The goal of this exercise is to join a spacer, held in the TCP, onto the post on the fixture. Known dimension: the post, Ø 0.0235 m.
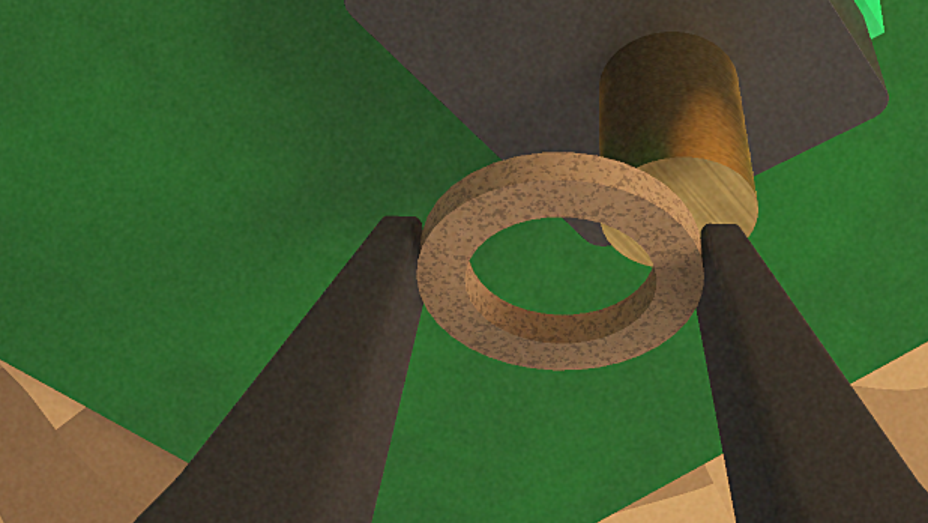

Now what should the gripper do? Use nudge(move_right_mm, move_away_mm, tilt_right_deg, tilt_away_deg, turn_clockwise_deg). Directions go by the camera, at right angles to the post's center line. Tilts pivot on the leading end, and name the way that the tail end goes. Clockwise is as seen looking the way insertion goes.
nudge(16.7, 7.8, 0, 0, 0)
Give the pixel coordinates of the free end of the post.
(679, 216)
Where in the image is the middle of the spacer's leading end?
(561, 255)
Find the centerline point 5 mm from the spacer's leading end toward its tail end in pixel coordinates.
(561, 283)
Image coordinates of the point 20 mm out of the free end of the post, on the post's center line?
(687, 320)
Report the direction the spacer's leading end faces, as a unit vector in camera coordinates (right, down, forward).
[-0.02, -0.72, 0.69]
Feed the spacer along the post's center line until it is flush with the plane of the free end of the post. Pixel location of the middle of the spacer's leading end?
(563, 181)
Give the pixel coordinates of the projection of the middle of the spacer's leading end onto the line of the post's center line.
(685, 289)
